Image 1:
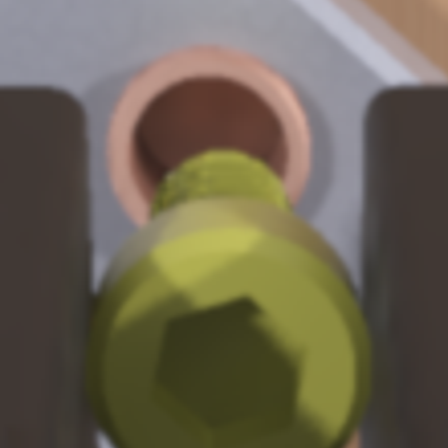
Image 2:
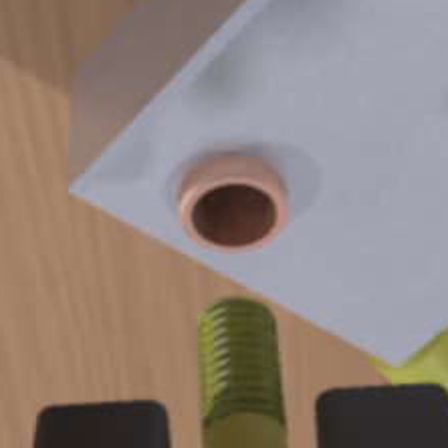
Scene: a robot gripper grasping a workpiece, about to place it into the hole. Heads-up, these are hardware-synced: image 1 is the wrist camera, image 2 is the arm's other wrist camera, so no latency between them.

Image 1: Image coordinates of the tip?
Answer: [222, 224]
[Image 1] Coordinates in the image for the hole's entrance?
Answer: [208, 154]
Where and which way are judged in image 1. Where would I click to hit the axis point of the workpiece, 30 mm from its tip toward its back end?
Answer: [228, 361]
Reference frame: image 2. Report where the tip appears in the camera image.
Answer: [236, 321]
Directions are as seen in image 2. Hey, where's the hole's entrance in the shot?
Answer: [234, 215]
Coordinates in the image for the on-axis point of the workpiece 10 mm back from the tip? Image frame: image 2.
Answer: [242, 403]
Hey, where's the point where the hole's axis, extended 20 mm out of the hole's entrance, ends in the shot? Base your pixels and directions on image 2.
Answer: [247, 360]
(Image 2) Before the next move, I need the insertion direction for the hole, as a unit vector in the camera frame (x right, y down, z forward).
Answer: [0.02, -0.55, 0.84]
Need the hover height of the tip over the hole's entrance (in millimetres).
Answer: 16 mm
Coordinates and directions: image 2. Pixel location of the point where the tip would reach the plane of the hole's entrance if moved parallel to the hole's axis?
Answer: [226, 209]
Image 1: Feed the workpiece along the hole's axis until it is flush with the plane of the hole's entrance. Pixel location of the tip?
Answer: [221, 170]
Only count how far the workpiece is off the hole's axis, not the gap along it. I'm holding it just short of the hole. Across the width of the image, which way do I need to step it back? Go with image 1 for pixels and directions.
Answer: To the left.
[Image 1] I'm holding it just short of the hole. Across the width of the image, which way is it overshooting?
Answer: To the right.
